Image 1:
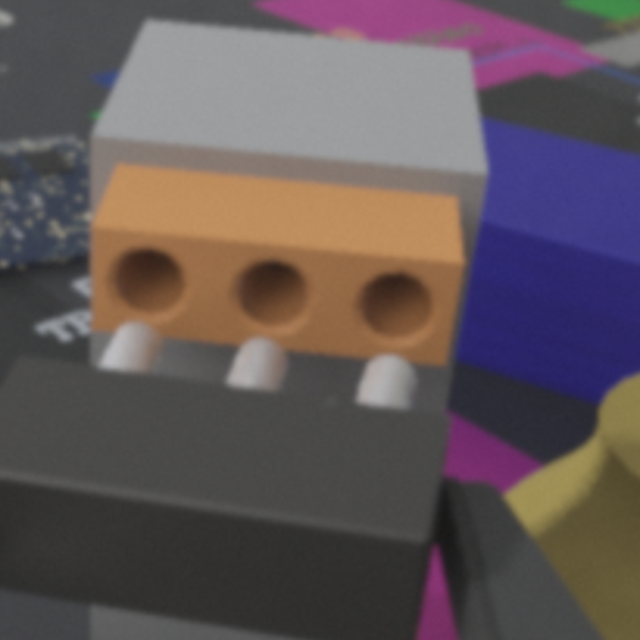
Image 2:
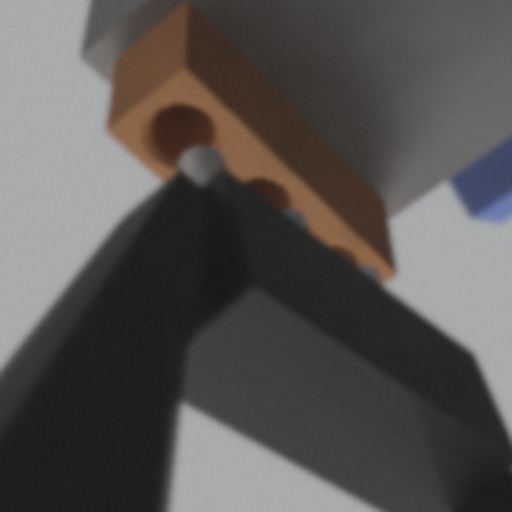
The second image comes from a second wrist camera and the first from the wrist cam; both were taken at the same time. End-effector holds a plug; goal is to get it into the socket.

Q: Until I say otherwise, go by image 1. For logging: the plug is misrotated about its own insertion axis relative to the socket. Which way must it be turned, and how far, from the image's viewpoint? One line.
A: clockwise 3 degrees
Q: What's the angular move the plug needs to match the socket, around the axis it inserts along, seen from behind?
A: 3 degrees clockwise
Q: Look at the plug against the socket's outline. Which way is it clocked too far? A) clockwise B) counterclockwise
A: B
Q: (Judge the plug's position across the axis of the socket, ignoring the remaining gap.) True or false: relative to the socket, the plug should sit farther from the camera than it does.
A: False
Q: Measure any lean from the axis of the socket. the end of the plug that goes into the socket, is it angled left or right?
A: right
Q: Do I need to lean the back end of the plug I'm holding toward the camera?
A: Yes.
